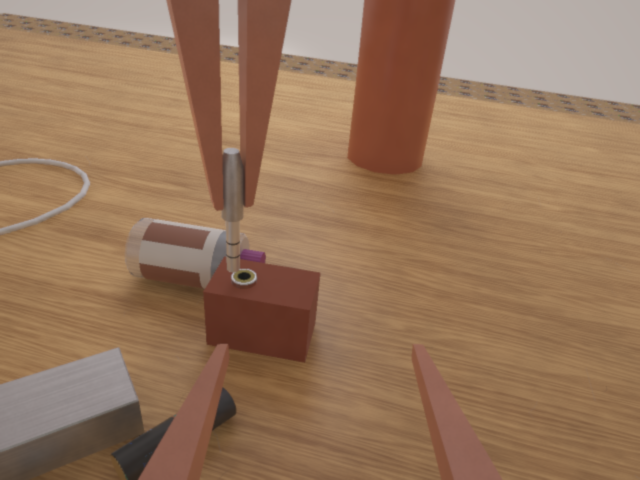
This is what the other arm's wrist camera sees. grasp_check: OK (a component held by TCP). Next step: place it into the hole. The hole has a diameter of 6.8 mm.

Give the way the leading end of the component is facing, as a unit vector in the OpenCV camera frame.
[-0.08, 0.84, 0.54]

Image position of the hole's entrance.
[244, 276]

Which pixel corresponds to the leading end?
[233, 270]

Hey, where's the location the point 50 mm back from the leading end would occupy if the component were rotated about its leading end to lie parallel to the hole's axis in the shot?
[231, 176]

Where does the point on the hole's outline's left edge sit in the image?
[237, 276]

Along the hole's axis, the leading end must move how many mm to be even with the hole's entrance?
4.8 mm

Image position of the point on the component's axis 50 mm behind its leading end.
[231, 176]

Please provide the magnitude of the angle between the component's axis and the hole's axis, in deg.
0°
